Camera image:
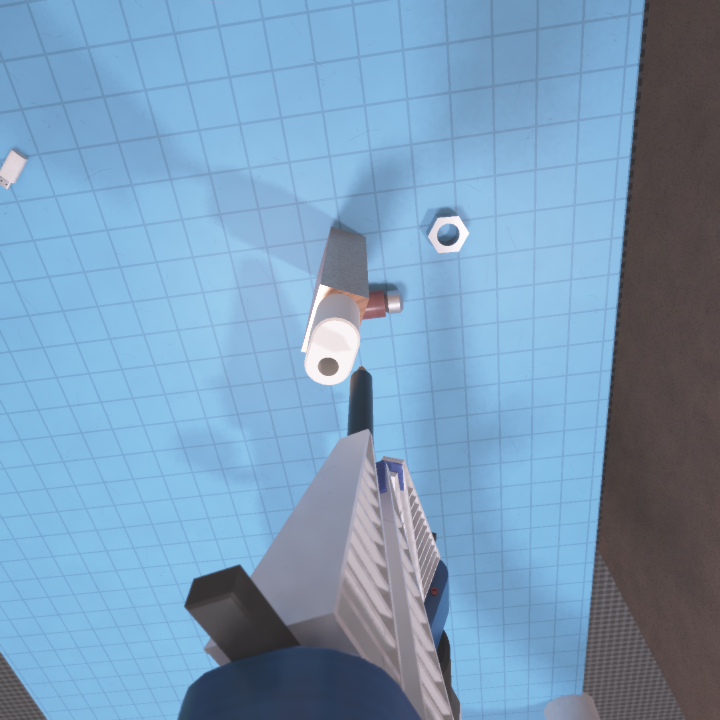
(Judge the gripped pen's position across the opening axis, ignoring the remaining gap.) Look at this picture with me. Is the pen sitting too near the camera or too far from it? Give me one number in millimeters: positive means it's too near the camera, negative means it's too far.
+7.2 mm
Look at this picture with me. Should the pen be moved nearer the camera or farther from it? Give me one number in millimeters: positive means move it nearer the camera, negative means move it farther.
-7.2 mm
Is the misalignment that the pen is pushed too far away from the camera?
No
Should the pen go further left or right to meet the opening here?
left
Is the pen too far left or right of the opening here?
right
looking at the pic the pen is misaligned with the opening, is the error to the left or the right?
to the right
